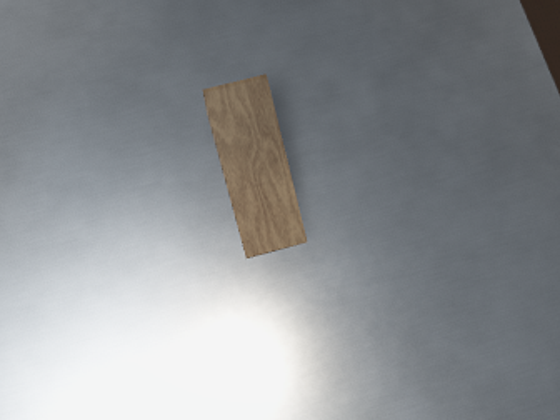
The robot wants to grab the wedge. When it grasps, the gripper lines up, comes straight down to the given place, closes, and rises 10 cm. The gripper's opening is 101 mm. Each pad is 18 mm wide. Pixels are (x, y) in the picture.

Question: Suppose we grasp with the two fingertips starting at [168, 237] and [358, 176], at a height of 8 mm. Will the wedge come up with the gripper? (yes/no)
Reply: yes
